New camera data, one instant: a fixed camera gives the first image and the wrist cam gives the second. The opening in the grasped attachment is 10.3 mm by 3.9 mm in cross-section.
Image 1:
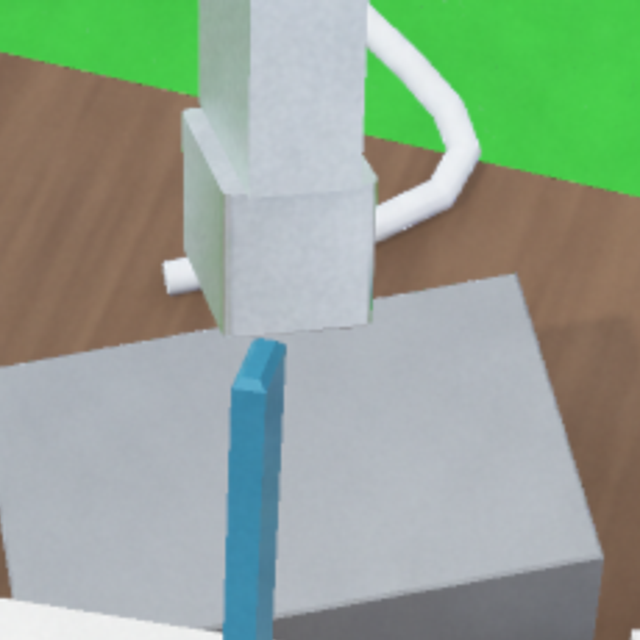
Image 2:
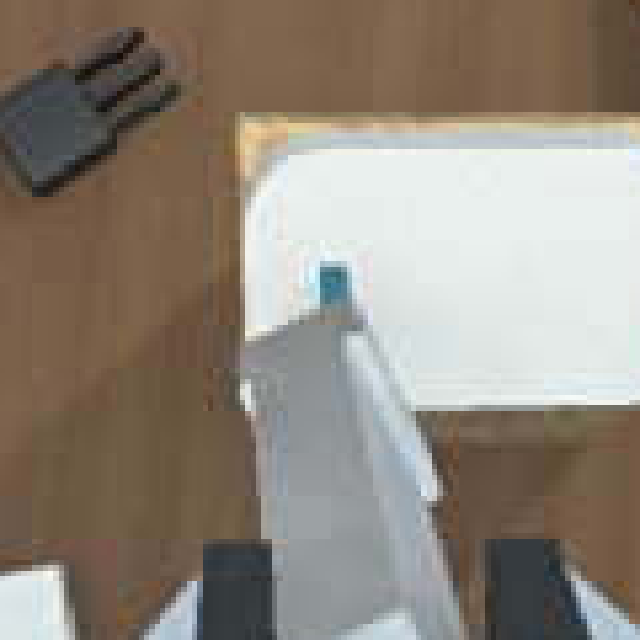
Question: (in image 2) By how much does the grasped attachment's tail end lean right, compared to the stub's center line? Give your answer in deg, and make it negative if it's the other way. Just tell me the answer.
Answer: +1.7

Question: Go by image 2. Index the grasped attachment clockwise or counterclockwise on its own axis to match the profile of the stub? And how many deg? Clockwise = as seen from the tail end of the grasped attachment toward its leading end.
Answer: 24.8° clockwise

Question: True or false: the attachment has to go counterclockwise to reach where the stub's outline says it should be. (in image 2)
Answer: False.

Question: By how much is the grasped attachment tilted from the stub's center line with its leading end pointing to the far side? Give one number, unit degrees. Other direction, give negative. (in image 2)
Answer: -2.6

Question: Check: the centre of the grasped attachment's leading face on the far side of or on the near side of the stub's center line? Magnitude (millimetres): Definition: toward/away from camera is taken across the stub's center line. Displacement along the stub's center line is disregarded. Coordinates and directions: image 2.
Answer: 1.8 mm to the near side

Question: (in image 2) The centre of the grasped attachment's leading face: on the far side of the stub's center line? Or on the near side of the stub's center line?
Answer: near side
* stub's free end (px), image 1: (259,358)
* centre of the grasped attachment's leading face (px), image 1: (275,286)
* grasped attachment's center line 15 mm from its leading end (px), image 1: (277,145)
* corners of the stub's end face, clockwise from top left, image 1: (259,338), (276,340), (259,379), (241,377)
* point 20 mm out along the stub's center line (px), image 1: (266,182)
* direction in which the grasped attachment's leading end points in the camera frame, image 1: [0.00, 0.82, 0.58]
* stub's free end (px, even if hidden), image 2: (344,390)
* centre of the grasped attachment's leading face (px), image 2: (333,399)
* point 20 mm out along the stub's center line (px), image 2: (350,439)
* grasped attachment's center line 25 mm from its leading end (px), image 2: (347,475)
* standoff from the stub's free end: 9.6 mm
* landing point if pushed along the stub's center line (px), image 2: (331,377)
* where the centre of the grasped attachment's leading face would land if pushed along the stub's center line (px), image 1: (271,368)

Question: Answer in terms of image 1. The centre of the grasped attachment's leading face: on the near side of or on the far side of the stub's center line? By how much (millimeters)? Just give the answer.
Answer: 1.9 mm to the near side
